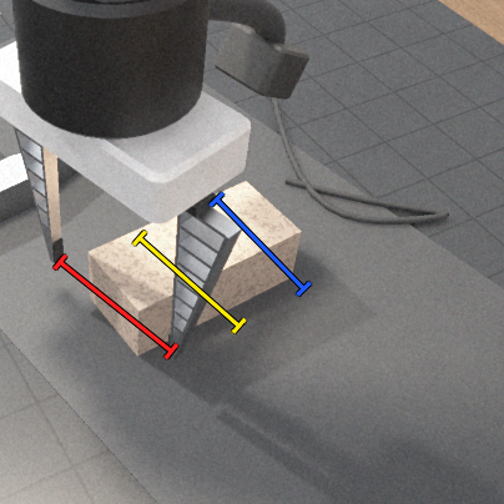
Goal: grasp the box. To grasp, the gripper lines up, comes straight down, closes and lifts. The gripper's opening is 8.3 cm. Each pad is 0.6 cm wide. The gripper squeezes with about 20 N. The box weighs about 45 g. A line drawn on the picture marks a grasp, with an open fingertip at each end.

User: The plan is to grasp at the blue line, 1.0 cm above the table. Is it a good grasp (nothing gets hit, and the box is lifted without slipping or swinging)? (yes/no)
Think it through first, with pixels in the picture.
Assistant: Open fingertips: (216, 199) and (303, 288)
Way in: clear.
The fingers overlap it by 2.6 cm from their tips.
Width at the pads: 4.7 cm
Once gripped, the pads press on it head-on.
Weight: about 45 g
Center of mass: (193, 265), 4.6 cm horizontally from the middle of where it's gripped
The pads can hold that.
Answer: yes
